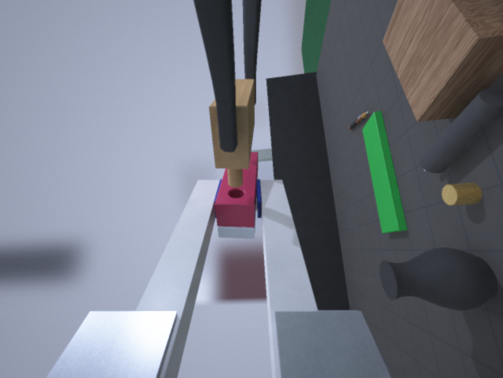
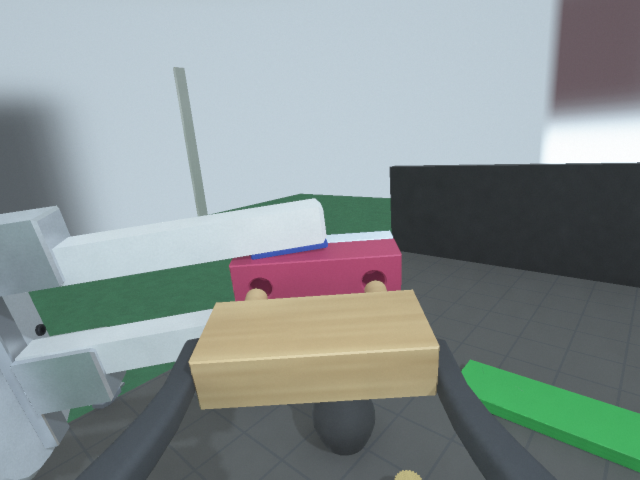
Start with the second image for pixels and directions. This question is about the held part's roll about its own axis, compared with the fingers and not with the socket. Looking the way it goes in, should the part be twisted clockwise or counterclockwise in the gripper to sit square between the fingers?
It should be twisted clockwise in the gripper.

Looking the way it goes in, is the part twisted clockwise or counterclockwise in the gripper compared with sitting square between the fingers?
It's twisted counterclockwise in the gripper.
